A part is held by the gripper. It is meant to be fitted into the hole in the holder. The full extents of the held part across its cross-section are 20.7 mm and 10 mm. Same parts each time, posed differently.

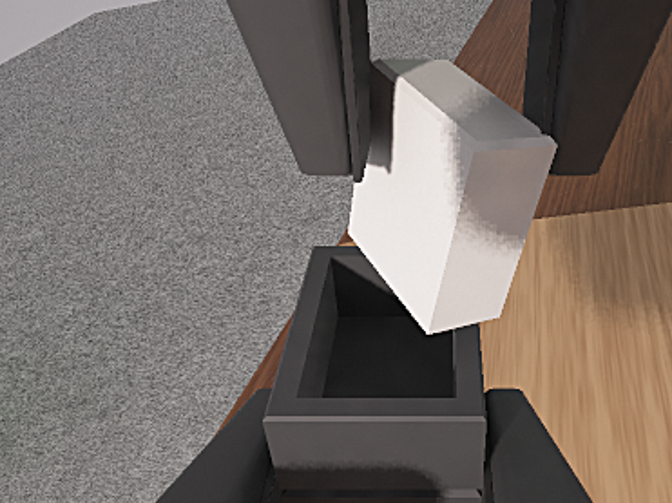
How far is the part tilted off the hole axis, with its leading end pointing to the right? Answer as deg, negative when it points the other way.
-11
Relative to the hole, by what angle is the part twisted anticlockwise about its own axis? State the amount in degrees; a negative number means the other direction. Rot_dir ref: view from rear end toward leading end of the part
31
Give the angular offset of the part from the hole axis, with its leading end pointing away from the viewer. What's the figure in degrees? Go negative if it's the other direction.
2
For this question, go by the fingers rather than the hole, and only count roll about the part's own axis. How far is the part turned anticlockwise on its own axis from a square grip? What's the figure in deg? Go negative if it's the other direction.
31
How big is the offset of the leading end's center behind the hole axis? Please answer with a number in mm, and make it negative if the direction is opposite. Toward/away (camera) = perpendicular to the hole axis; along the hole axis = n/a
3
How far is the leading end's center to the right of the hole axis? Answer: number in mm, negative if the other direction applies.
4
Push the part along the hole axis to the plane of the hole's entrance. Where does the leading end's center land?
(420, 303)
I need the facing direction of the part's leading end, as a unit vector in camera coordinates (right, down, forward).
[-0.20, 0.76, 0.62]

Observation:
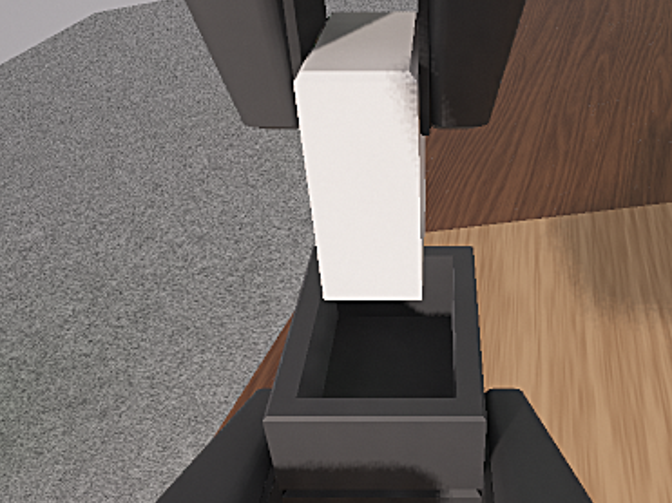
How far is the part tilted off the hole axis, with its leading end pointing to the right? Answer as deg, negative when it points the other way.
0
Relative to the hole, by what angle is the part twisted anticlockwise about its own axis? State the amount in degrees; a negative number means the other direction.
0
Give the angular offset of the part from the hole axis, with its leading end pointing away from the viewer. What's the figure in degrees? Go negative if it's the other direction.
0
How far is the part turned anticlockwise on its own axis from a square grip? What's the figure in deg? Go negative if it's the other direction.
0
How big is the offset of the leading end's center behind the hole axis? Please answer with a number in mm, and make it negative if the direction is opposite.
0
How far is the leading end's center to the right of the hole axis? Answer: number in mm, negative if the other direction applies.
0
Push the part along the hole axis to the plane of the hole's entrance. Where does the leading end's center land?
(385, 317)
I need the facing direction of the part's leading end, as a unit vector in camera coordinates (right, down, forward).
[0.00, 0.78, 0.63]

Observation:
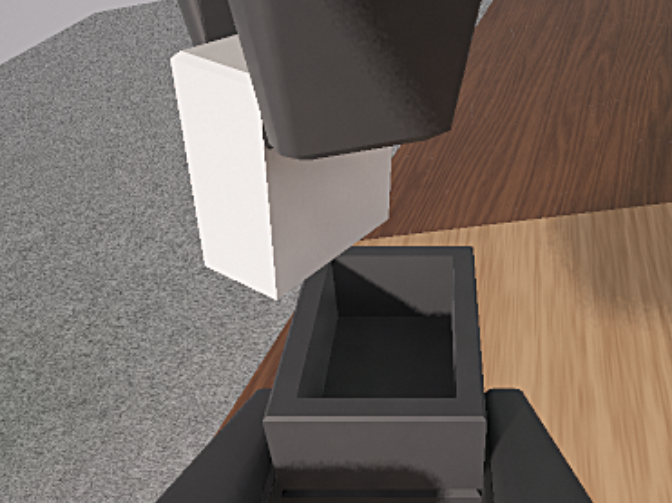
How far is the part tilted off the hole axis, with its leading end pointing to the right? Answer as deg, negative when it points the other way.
-5
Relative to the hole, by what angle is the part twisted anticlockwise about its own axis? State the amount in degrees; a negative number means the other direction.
-30
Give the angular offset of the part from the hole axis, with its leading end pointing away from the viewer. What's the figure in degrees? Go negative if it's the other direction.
2
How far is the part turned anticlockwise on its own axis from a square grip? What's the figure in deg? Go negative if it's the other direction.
32
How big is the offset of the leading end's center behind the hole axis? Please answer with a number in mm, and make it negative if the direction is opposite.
3
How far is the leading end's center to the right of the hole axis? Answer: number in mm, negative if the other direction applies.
-9
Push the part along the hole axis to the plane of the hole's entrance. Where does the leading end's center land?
(313, 309)
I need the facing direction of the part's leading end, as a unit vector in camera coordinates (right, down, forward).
[-0.09, 0.77, 0.63]

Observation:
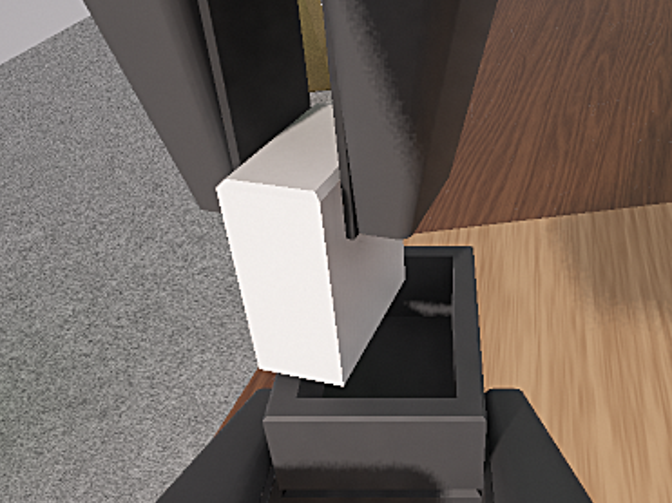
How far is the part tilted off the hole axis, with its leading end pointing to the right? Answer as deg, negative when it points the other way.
0
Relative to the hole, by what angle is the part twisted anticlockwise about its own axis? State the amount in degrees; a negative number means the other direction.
-16
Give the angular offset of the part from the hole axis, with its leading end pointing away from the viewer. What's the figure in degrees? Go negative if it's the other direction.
0
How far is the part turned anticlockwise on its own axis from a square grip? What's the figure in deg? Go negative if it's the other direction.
0
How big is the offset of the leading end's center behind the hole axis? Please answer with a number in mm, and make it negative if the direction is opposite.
-1
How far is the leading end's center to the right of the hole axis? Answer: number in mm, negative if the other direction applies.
-6
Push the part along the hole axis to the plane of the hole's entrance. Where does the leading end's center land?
(339, 329)
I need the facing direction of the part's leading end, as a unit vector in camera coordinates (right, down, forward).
[0.00, 0.78, 0.63]
